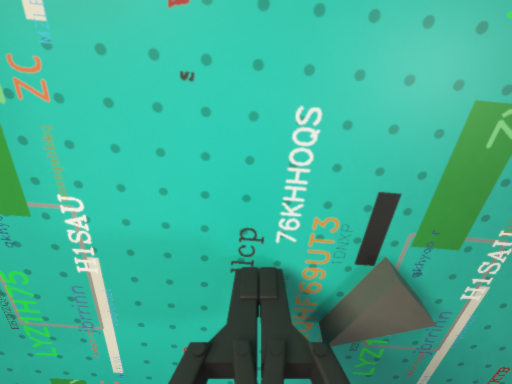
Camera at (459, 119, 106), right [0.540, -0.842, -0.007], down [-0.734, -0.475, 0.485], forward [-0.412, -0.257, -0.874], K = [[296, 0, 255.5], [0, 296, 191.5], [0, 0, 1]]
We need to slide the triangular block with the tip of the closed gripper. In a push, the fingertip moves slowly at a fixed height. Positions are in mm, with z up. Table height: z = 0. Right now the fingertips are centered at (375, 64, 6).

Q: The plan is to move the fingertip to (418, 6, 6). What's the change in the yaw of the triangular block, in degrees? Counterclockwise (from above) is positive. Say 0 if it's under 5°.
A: -42

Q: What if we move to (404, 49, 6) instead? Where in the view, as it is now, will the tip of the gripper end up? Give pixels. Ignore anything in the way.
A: (324, 250)
